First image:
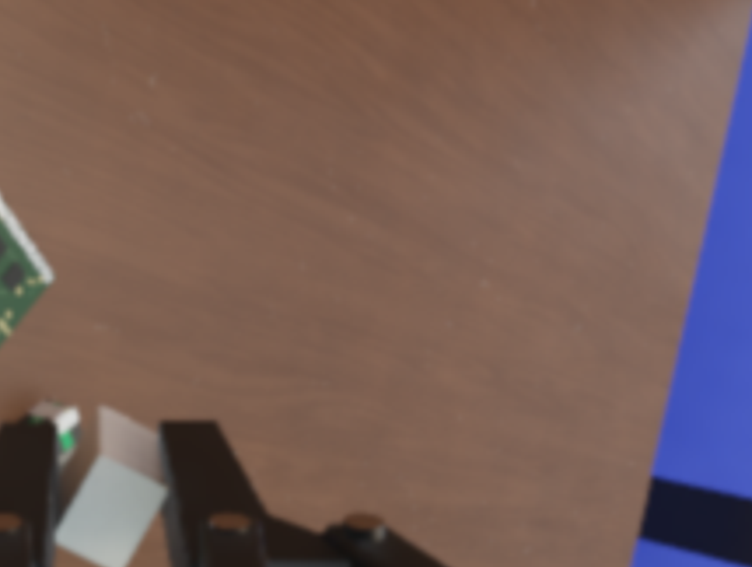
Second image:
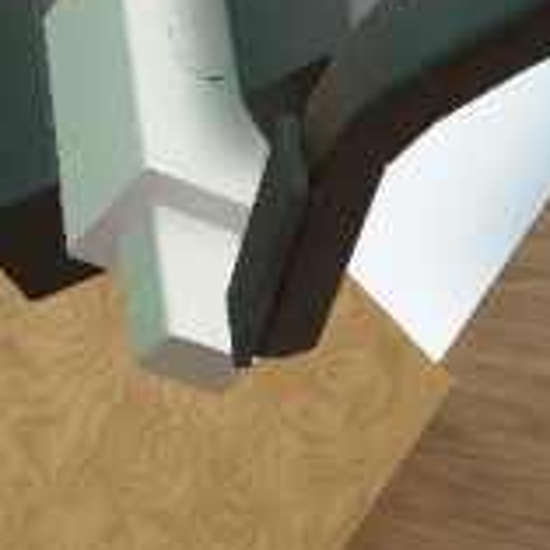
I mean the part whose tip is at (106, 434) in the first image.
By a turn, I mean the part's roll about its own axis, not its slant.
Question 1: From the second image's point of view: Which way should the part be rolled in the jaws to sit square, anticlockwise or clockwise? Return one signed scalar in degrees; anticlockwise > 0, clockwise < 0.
-28

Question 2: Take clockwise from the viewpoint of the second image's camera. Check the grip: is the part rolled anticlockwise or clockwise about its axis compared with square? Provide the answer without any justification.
Anticlockwise
